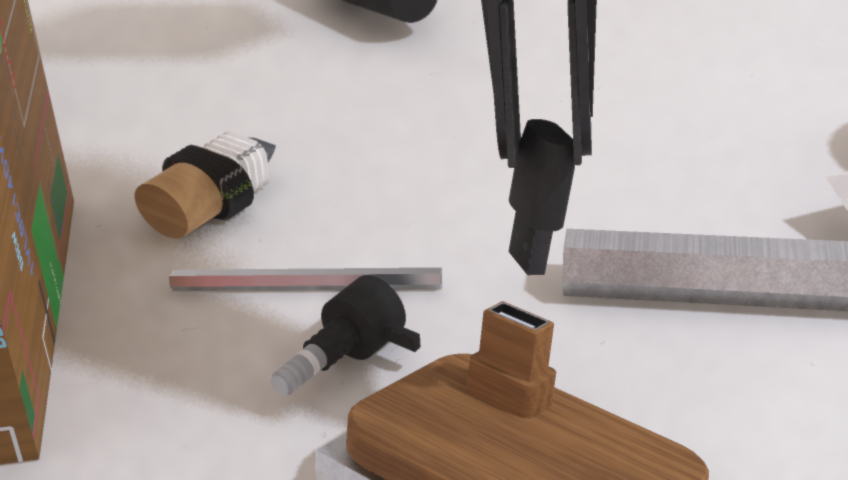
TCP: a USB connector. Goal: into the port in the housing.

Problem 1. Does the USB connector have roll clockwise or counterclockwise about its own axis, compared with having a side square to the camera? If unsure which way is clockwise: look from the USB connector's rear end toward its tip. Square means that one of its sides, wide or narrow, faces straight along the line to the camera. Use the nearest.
counterclockwise

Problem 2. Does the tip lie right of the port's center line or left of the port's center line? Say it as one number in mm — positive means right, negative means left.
0.2

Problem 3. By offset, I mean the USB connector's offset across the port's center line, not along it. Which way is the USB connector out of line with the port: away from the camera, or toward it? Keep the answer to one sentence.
It is out of line toward the camera.

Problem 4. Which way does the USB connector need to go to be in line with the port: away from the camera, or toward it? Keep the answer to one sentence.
It needs to go away from the camera.

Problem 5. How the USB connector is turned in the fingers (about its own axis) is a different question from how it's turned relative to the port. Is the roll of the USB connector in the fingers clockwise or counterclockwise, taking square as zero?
counterclockwise

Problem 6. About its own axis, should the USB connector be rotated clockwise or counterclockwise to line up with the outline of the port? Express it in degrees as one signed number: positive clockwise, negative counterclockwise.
-34

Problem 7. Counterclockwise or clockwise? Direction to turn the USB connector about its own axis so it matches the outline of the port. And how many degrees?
34° counterclockwise
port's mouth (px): [518, 315]
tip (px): [526, 263]
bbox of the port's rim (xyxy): [490, 303, 547, 329]
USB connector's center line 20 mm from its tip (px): [541, 181]
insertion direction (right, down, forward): [-0.08, 0.91, 0.40]
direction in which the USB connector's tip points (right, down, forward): [-0.13, 0.91, 0.40]
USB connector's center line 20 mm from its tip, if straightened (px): [536, 181]
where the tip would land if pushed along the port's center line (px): [518, 322]
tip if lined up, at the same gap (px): [526, 257]
